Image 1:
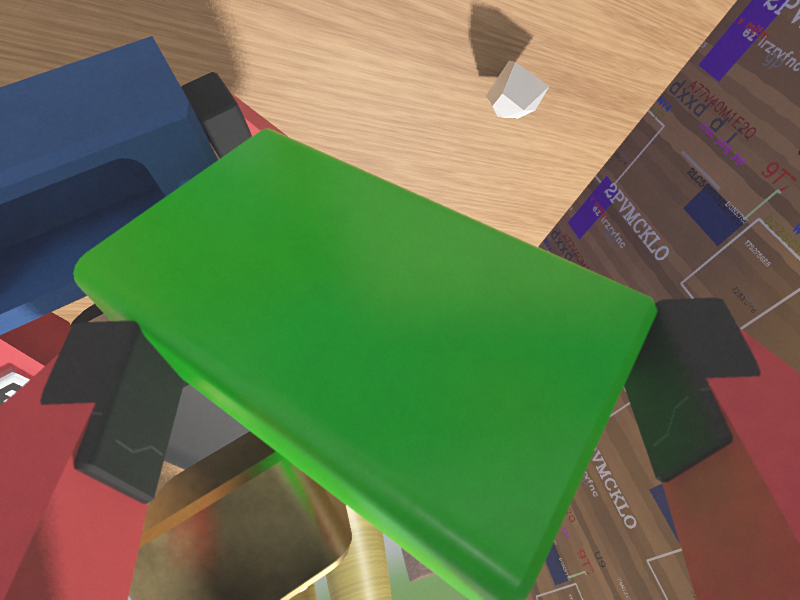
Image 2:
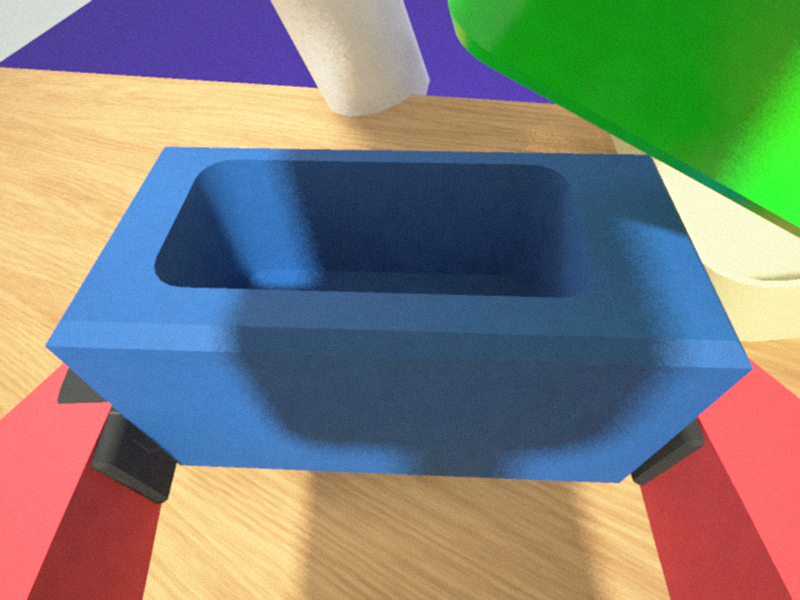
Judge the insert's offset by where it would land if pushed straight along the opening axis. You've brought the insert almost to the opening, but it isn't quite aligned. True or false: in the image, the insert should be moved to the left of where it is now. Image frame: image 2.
True
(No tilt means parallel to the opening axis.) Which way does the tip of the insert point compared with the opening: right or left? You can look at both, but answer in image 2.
Left
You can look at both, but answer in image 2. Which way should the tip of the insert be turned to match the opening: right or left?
Right
